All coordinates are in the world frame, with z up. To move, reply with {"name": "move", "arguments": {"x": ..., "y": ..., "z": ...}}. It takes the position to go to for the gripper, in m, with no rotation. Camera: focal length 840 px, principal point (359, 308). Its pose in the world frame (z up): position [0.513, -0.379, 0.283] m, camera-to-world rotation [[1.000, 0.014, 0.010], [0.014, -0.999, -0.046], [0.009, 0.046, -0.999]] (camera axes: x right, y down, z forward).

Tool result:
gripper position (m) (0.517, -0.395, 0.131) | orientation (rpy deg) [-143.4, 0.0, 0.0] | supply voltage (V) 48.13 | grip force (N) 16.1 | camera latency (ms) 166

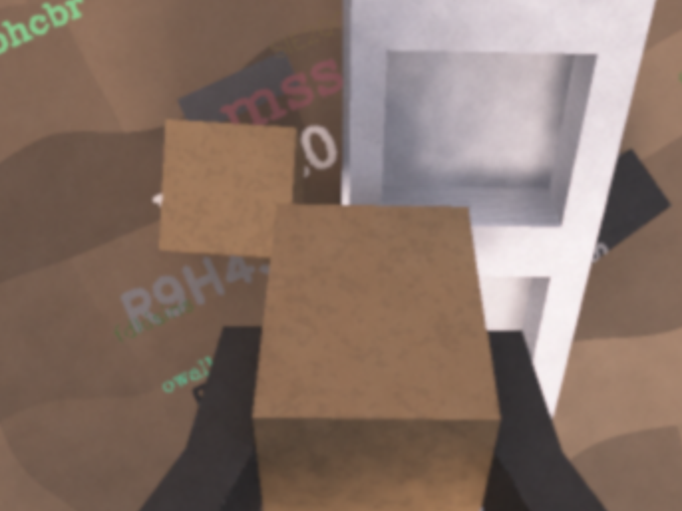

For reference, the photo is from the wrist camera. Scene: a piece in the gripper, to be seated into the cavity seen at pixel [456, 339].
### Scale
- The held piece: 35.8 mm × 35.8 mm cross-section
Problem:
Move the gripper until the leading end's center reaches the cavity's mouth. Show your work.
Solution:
Now at (0.517, -0.395, 0.131)
Move by (0.021, -0.014, -0.022)
x: 0.517 + 0.021 = 0.538
y: -0.395 - 0.014 = -0.409
z: 0.131 - 0.022 = 0.109
=> {"name": "move", "arguments": {"x": 0.538, "y": -0.409, "z": 0.109}}
